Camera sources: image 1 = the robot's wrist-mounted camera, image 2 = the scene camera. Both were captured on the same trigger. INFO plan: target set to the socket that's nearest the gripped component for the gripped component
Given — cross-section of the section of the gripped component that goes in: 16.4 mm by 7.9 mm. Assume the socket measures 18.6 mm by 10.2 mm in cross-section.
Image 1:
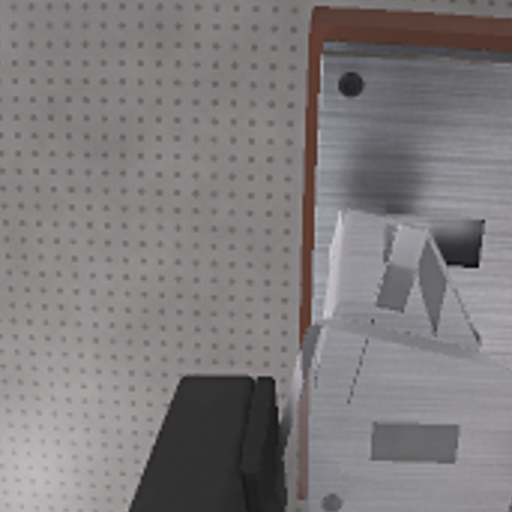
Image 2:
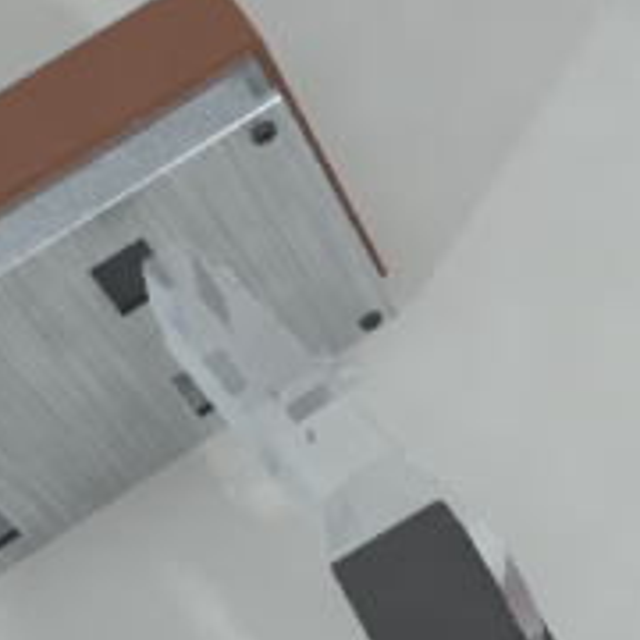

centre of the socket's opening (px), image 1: (433, 241)
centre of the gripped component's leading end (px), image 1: (379, 236)
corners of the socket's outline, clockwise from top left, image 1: (386, 214), (484, 219), (478, 268), (383, 263)
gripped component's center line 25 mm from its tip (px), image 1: (386, 287)
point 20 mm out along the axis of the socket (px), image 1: (440, 290)
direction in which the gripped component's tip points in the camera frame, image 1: [-0.08, -0.42, 0.91]
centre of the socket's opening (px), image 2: (132, 277)
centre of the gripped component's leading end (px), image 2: (164, 273)
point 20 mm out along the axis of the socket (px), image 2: (194, 366)
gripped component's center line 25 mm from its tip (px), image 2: (260, 380)
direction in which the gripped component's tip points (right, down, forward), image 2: [-0.68, -0.69, 0.24]
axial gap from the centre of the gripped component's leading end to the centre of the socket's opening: 0.87 cm
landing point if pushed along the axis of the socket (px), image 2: (136, 234)
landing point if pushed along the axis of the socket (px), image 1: (378, 216)

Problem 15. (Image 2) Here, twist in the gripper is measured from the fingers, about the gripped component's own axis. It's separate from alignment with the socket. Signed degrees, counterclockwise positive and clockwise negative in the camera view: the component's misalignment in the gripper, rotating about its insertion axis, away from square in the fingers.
-17°

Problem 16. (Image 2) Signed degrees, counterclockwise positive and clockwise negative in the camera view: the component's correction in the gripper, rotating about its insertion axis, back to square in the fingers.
17°

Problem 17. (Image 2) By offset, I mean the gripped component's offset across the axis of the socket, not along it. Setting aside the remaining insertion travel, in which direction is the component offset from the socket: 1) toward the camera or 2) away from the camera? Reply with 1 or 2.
1

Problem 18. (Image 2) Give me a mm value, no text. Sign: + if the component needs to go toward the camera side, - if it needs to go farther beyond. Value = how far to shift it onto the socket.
-10.8

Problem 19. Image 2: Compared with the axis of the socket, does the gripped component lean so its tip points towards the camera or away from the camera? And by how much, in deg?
2° towards

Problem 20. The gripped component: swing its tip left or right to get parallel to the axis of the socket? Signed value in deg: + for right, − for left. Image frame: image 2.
6

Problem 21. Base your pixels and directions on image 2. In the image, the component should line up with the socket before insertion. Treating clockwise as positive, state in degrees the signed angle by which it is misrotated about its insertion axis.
+13°
